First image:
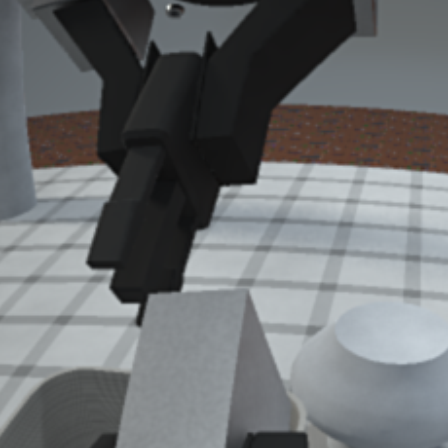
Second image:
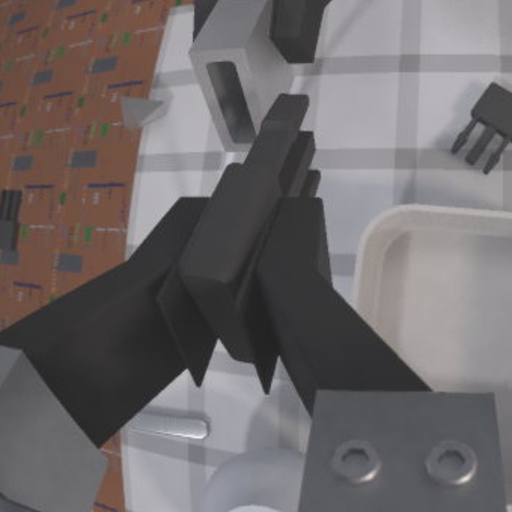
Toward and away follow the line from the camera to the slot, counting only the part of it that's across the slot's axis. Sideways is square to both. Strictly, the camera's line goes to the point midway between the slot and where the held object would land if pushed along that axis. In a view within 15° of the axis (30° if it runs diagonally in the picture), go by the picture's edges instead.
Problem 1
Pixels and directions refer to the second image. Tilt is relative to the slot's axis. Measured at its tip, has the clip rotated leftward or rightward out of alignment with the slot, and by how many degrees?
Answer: Rightward, 7.3°
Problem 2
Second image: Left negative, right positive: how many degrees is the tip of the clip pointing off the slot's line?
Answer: 7.3°
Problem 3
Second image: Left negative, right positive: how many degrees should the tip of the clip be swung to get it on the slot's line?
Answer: -7.3°
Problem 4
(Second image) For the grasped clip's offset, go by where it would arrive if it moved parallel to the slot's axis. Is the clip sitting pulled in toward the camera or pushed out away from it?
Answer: Pulled in toward the camera, 8.4 mm.
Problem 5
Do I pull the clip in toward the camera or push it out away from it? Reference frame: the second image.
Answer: Push it out away from the camera, 8.4 mm.
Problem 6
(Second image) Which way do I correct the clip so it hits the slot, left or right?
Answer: left
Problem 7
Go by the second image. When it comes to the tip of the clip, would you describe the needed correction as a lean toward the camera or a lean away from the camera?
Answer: Toward
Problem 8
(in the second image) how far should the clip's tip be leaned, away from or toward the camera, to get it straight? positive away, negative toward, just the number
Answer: -3.4°
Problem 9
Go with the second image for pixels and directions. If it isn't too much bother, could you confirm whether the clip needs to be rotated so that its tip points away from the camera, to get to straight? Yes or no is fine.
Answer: No
